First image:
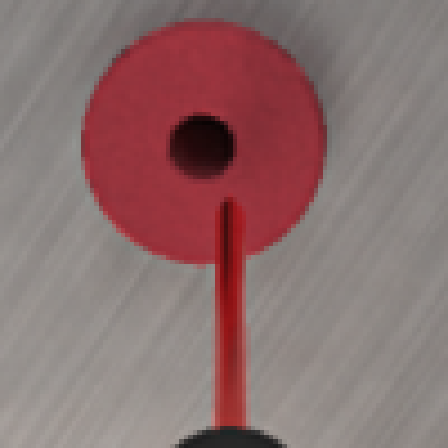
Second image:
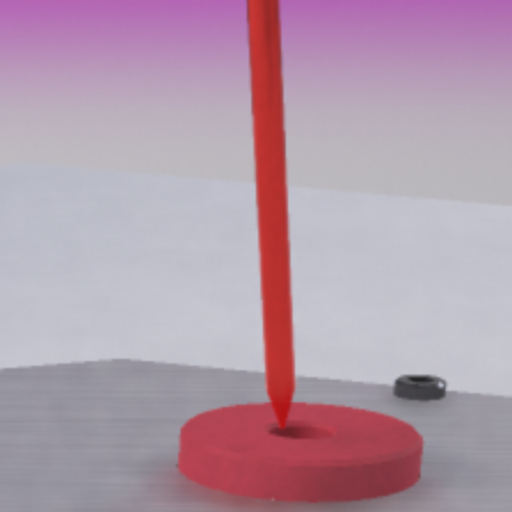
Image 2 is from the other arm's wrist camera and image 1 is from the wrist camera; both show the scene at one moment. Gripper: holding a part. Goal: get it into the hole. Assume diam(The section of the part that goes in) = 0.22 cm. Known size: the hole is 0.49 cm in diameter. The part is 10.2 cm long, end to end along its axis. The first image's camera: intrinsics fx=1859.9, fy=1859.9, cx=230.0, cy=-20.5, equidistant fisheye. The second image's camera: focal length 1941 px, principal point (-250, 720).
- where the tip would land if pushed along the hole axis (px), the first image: (231, 194)
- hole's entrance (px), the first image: (202, 147)
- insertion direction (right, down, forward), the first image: [0.06, -0.09, 0.99]
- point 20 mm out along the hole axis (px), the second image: (323, 164)

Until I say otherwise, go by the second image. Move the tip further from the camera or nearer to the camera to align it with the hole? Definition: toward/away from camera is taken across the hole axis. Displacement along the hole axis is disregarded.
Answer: further

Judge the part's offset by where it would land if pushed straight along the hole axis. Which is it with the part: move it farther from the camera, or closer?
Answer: Move it farther from the camera, 3.9 mm.
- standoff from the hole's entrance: 1.1 mm

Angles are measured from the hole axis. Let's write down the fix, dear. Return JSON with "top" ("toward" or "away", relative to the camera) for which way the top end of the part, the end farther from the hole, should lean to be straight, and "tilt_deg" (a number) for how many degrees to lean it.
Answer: {"top": "away", "tilt_deg": 10}

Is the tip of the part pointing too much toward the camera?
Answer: No
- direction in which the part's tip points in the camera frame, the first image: [0.00, -0.29, 0.96]
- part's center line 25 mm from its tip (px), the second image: (267, 98)
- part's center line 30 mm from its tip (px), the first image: (230, 398)

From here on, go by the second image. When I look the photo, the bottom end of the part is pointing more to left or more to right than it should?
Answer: right
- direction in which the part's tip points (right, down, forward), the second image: [0.18, 0.84, 0.51]
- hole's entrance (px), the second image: (300, 429)
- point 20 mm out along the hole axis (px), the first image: (177, 204)
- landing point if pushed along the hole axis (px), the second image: (281, 441)
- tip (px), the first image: (230, 197)
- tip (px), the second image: (282, 427)

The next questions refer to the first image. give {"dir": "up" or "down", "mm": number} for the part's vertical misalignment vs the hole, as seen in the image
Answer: {"dir": "down", "mm": 3.5}

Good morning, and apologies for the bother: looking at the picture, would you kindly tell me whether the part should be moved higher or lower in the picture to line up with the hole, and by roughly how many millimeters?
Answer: Higher, by 3.5 mm

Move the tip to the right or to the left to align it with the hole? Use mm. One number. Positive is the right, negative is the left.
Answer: -2.2
